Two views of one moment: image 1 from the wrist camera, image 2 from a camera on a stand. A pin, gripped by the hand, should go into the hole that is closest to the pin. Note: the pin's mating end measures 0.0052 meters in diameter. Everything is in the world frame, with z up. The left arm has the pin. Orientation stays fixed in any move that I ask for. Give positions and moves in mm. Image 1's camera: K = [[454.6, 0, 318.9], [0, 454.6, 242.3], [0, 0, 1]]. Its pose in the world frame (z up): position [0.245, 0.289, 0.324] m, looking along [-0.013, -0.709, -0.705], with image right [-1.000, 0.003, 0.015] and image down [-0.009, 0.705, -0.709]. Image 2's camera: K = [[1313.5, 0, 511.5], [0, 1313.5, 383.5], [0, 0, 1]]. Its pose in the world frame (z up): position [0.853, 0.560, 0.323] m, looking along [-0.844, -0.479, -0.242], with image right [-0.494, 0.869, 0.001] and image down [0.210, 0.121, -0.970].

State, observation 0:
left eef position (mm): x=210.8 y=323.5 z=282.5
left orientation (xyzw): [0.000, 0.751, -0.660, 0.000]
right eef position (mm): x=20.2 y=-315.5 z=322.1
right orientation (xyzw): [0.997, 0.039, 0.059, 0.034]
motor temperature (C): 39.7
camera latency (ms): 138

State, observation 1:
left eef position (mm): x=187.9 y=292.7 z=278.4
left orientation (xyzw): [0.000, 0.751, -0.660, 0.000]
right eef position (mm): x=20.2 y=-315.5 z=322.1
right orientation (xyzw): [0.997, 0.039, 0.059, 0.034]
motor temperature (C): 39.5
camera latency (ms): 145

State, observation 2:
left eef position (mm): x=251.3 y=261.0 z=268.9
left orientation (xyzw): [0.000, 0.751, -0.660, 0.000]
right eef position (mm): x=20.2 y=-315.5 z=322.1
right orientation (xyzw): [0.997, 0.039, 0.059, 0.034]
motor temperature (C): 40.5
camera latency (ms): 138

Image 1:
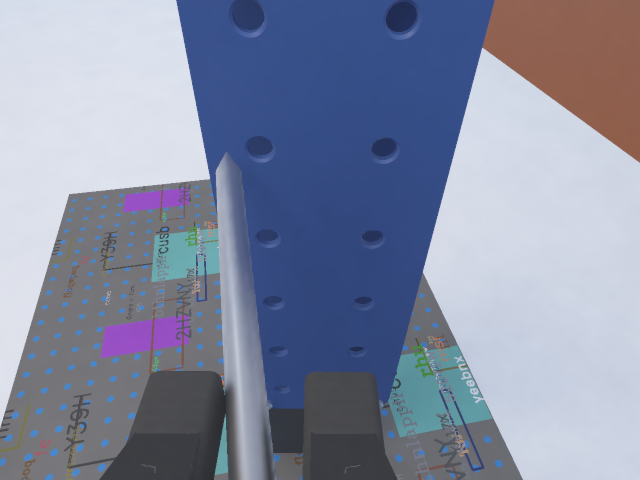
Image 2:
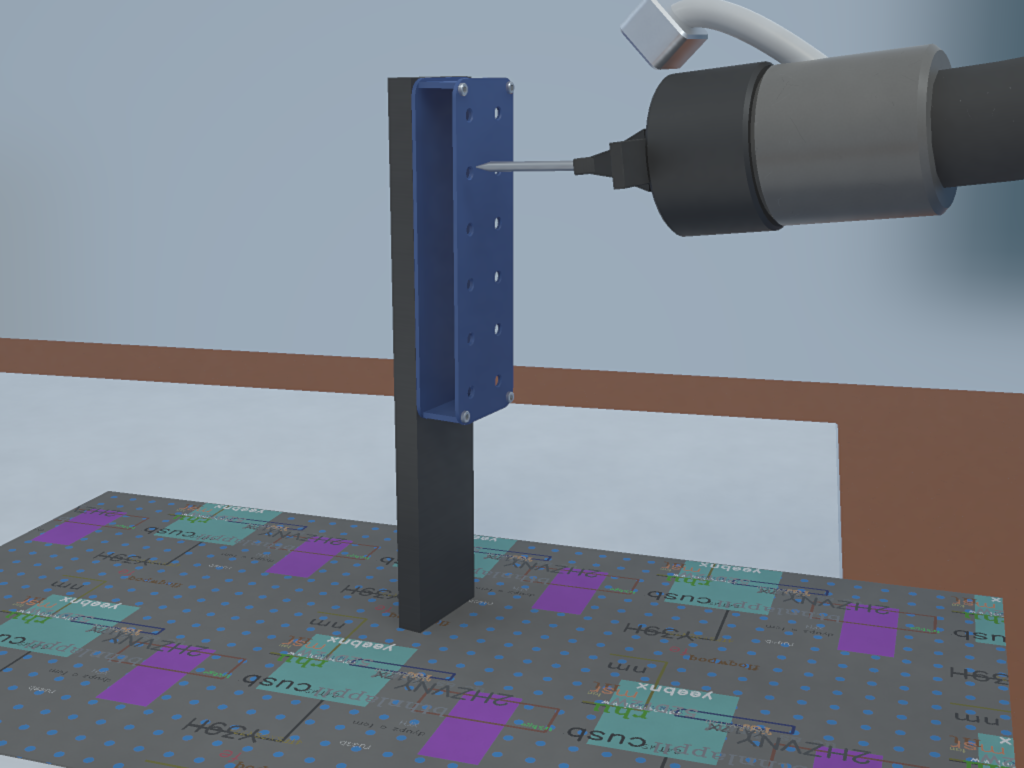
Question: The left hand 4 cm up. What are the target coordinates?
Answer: x=251.3 y=261.0 z=308.9
